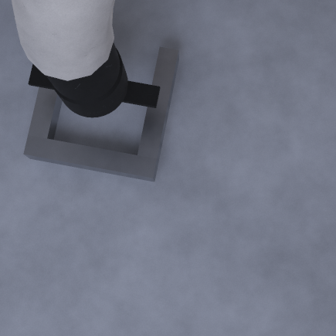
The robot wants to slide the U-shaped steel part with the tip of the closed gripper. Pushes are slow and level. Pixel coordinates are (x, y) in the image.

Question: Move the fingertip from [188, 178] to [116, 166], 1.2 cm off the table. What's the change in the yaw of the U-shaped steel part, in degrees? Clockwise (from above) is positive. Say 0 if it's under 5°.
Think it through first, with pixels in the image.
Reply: In the image, it goes mostly left.
The center of mass is at [100, 118].
The push's line passes below the center of mass.
Pushing left, below the center of mass, turns it clockwise.
Answer: 14
